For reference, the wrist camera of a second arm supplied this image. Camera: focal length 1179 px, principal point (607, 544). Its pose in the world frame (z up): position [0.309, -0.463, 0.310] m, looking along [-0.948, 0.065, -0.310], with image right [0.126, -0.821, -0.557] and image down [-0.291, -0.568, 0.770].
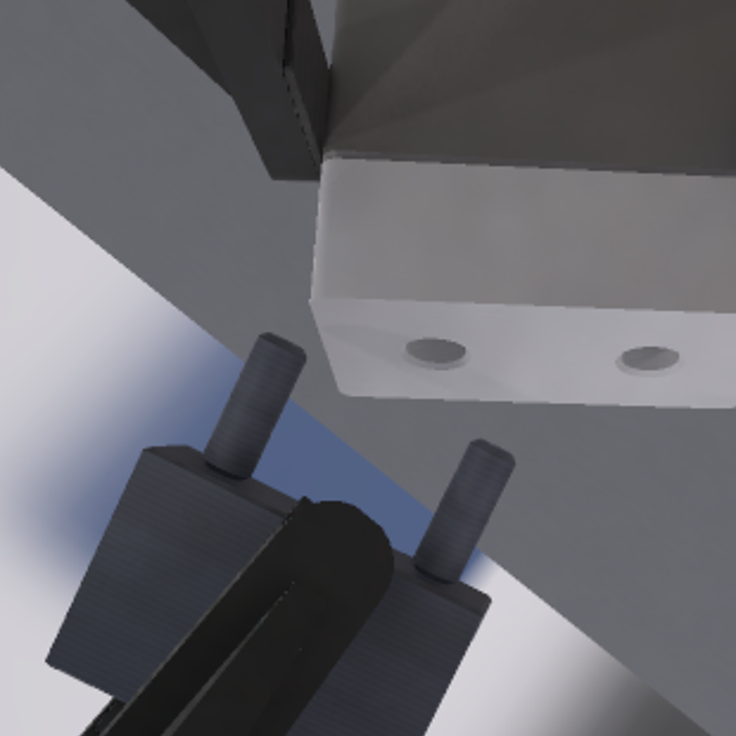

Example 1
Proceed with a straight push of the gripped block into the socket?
No. Swing the gripped block's back end 24° to the right and 26° toward the viewer, pivoting on its leading end. Move the gripped block 0.013 m to the right and 0.006 m away from the viewer. Then push it straight in.

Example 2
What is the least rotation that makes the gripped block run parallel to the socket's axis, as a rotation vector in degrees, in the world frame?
[24, 20, 14]

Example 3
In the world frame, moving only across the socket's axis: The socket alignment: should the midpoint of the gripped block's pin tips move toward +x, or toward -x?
-x

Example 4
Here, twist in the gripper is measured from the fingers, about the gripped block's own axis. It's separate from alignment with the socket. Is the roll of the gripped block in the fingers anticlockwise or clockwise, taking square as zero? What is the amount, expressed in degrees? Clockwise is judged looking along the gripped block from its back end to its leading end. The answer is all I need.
22° anticlockwise

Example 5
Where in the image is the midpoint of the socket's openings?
(543, 358)

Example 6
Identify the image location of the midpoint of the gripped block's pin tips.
(391, 393)

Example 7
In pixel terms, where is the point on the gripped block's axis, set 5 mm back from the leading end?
(366, 446)

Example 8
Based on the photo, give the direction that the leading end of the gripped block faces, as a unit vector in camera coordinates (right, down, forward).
[0.45, -0.89, -0.09]

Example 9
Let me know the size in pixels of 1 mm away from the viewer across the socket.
4.8

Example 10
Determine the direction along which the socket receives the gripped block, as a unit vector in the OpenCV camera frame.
[0.00, -0.96, 0.29]

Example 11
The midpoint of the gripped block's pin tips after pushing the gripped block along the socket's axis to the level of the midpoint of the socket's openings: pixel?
(396, 320)

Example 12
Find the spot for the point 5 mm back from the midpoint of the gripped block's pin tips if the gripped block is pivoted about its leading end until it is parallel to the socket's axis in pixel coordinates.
(388, 448)

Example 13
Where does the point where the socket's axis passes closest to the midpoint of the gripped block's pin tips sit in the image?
(542, 427)
